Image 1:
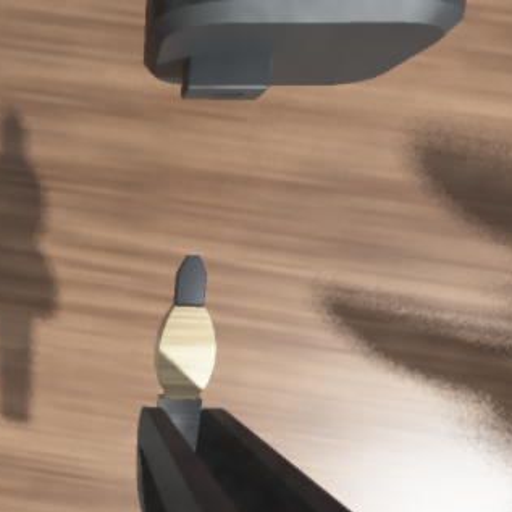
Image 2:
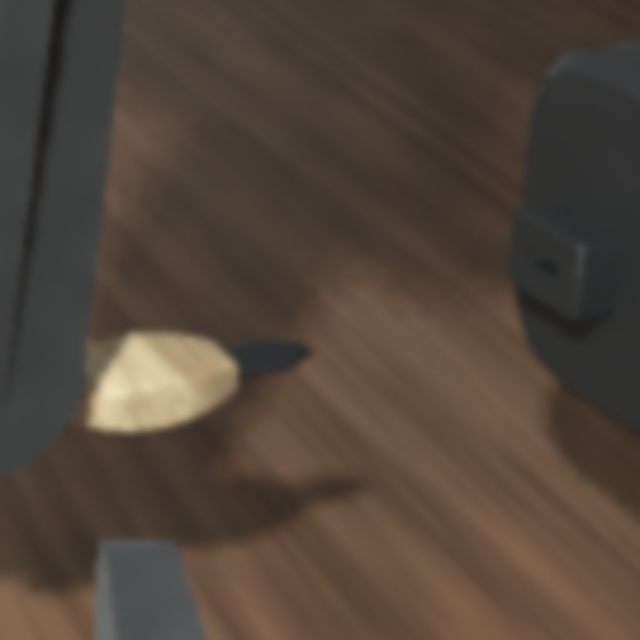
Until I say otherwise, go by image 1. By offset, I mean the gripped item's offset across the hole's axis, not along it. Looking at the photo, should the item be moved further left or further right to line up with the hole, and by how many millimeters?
Further right, 3.0 mm
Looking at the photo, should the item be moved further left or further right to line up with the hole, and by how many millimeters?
Further right, 3.0 mm
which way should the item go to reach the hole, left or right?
right
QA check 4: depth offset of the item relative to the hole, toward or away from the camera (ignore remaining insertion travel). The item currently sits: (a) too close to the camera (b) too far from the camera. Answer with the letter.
b
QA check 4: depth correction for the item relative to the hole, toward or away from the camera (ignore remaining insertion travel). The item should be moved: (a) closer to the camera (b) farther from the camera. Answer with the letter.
a
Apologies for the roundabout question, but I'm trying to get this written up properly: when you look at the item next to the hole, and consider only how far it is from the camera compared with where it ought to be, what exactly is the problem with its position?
It's too far from the camera
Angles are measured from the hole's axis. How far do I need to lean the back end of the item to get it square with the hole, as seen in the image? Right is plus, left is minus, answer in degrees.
2°
